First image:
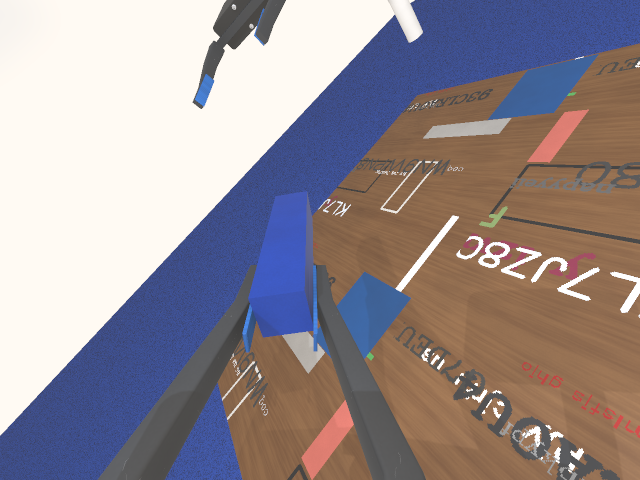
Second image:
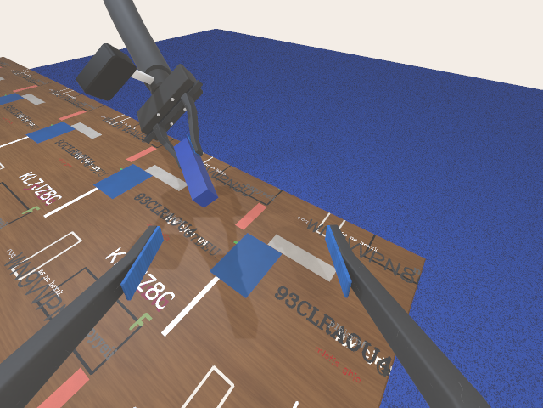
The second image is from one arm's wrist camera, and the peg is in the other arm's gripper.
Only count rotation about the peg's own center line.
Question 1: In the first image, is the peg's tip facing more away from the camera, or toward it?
away

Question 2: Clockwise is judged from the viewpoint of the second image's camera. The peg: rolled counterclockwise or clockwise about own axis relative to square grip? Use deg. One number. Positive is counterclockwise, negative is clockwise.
-10

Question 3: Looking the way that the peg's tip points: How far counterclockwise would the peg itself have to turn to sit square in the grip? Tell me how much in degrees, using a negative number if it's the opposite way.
-10

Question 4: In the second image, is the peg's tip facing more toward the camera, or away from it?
toward
